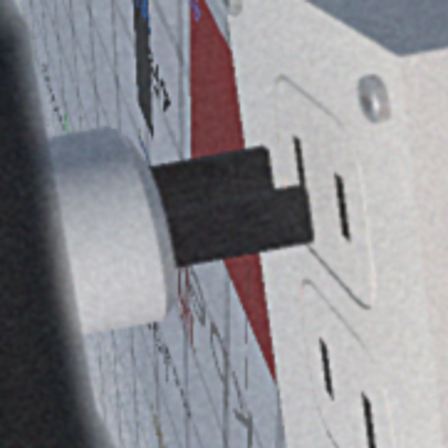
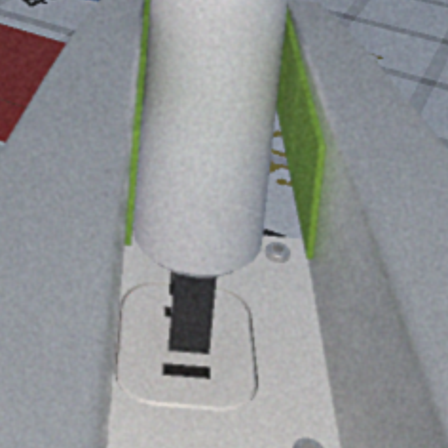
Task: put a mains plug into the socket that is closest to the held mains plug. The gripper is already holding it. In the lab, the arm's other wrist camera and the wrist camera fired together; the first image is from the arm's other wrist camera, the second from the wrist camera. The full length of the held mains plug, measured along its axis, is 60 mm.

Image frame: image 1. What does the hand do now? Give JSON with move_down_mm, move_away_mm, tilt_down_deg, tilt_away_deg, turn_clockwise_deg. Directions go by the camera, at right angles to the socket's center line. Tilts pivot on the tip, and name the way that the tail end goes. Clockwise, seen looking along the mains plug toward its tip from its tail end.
{"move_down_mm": 0.0, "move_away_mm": 0.0, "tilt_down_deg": 0, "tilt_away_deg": -1, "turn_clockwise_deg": 0}
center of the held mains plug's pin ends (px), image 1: (290, 191)
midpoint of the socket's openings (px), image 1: (320, 185)
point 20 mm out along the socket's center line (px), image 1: (143, 217)
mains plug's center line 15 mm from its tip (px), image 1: (157, 215)
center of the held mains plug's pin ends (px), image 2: (188, 322)
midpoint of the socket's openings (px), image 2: (186, 340)
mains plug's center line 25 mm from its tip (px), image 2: (201, 177)
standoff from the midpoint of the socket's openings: 3.4 mm
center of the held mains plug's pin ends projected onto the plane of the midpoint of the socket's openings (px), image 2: (186, 340)
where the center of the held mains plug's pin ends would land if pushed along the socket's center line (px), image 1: (320, 185)
